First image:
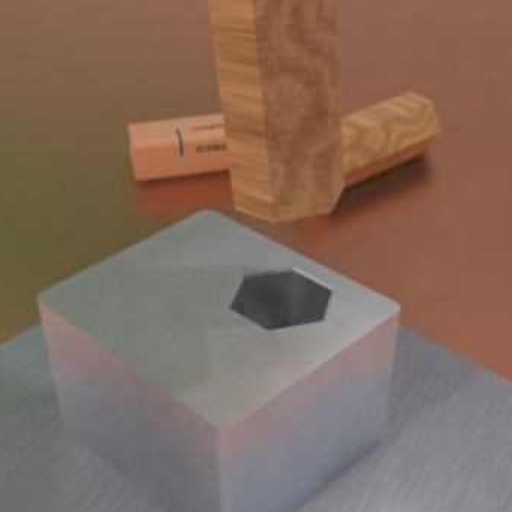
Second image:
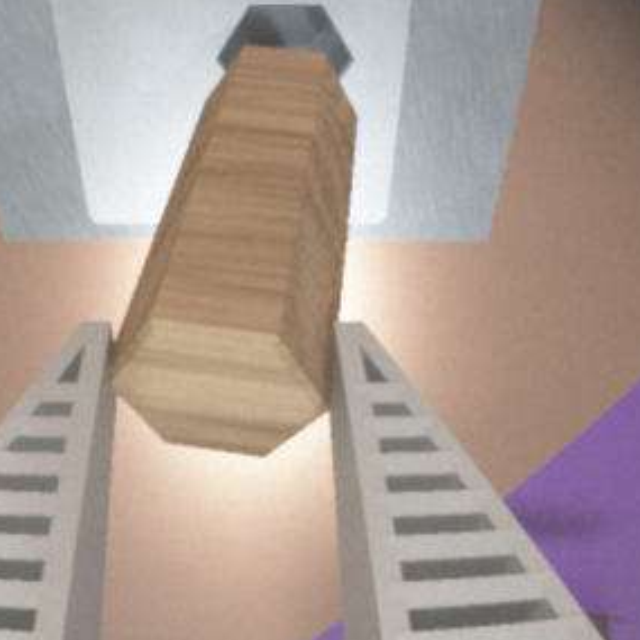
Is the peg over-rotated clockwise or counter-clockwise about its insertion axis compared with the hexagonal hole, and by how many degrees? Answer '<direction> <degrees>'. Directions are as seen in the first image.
clockwise 2
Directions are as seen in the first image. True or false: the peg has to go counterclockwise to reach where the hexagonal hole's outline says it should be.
True.
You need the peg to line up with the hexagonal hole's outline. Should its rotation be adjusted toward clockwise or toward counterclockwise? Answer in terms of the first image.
It should be adjusted toward counterclockwise.
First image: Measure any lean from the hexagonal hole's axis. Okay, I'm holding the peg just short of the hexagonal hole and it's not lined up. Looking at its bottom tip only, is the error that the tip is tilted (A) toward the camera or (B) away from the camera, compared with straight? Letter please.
A
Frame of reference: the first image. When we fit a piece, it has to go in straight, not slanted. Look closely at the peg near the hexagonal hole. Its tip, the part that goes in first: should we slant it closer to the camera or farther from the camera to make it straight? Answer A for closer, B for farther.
B
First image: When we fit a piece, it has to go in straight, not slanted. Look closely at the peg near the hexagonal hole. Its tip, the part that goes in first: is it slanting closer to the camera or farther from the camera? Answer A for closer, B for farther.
A
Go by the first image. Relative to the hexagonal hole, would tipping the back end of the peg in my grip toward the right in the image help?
Yes
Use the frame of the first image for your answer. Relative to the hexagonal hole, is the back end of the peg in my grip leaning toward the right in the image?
No
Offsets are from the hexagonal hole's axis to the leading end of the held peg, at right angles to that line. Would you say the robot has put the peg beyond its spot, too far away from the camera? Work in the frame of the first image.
Yes
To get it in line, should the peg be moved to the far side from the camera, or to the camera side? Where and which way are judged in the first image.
To the camera side, 5.1 mm.
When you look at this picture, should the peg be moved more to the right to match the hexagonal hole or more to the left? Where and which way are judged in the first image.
left
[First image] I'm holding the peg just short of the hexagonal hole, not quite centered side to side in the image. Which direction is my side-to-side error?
Rightward.
